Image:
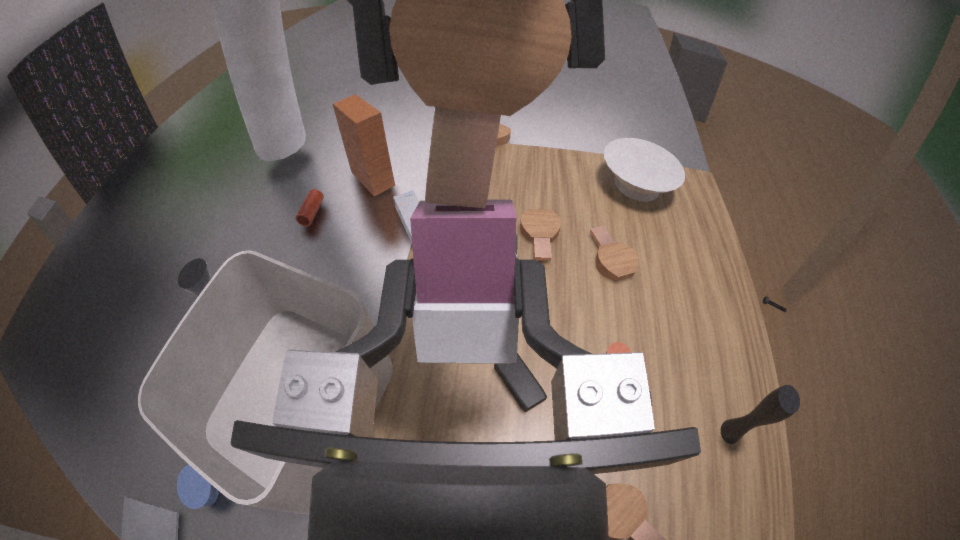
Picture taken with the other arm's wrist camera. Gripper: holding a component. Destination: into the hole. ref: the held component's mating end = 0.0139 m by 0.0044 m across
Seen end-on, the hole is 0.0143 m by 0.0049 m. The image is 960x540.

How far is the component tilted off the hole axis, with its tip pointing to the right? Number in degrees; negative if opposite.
-8
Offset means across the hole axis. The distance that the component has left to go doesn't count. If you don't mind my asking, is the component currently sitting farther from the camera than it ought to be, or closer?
closer
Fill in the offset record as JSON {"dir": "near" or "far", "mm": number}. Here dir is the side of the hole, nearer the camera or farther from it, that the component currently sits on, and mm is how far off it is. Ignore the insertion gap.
{"dir": "near", "mm": 4.2}
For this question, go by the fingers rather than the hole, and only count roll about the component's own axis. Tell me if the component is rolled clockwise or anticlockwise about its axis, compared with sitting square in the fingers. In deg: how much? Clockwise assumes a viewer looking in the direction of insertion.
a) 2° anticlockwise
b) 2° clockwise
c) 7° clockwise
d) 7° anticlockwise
d
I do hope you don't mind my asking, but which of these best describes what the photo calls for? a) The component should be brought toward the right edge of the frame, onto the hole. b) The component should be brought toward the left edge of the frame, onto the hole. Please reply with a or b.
a
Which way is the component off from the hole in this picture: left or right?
left
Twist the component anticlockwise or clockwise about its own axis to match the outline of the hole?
clockwise
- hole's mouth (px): (464, 208)
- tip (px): (454, 202)
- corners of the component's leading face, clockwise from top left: (426, 197), (482, 202), (484, 208), (426, 203)
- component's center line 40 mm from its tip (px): (480, 26)
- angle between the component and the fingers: 13°
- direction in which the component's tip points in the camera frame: [-0.15, 0.87, 0.47]
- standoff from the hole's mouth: 0.0027 m
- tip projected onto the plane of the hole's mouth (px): (455, 213)
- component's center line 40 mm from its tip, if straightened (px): (451, 24)
